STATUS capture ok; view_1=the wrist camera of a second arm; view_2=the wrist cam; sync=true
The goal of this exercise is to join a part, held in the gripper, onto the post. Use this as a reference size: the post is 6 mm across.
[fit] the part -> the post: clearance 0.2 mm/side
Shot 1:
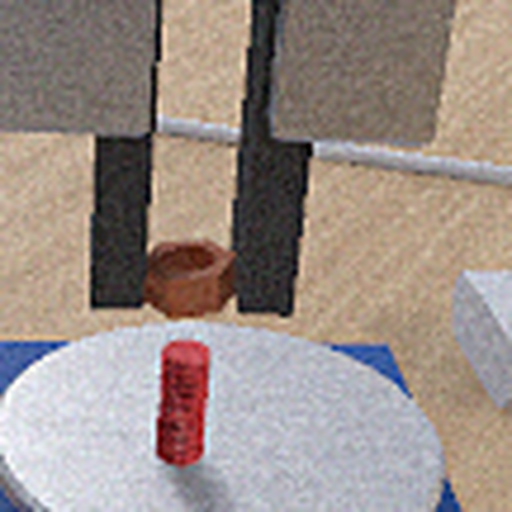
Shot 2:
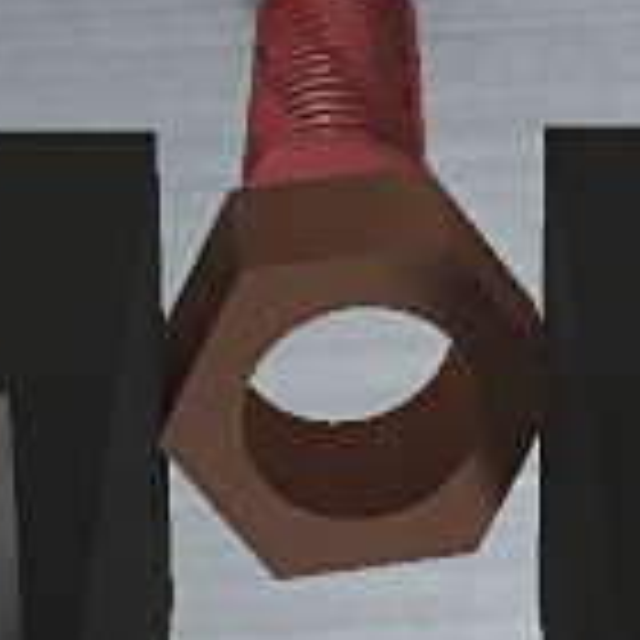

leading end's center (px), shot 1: [189, 298]
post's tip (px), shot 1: [186, 350]
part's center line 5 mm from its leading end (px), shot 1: [187, 259]
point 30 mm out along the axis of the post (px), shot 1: [206, 111]
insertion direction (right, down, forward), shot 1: [-0.03, 0.88, 0.48]
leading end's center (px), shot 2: [342, 322]
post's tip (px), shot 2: [334, 218]
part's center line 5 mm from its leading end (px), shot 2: [361, 413]
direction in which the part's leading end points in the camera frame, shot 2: [-0.11, -0.32, 0.94]
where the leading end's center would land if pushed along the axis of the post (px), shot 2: [343, 203]
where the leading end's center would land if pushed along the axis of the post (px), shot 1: [184, 352]
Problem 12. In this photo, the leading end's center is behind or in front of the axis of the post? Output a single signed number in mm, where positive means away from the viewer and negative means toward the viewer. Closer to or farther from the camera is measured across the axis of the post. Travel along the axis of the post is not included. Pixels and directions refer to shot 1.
-0.5
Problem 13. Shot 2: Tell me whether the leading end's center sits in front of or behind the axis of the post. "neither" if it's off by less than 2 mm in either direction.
neither
